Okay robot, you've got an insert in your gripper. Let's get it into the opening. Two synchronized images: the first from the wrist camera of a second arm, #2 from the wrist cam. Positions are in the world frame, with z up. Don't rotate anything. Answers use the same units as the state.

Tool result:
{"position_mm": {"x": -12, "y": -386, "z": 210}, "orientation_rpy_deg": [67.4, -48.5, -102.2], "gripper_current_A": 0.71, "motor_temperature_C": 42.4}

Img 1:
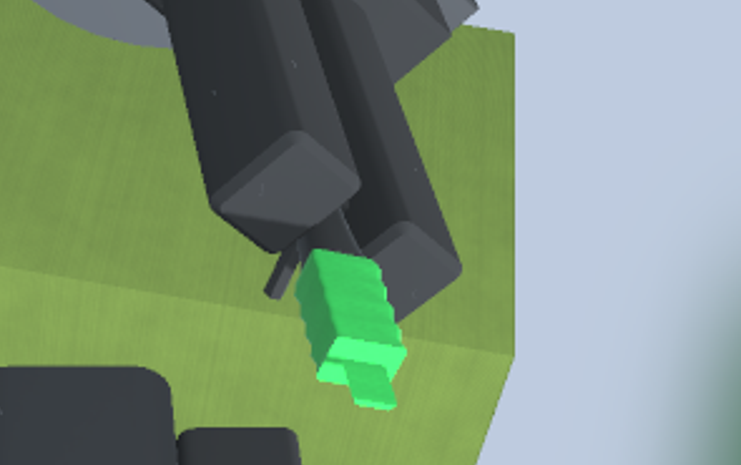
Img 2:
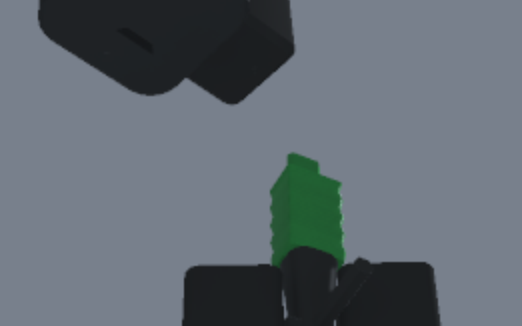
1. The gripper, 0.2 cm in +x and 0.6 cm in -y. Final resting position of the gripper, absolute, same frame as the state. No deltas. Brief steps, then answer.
Now at {"x": -12, "y": -386, "z": 210}
Move by {"x": 2, "y": -6, "z": 0}
x: -12 + 2 = -10
y: -386 - 6 = -392
z: 210 + 0 = 210
Final answer: {"x": -10, "y": -392, "z": 210}

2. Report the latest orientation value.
[67.4, -48.5, -102.2]
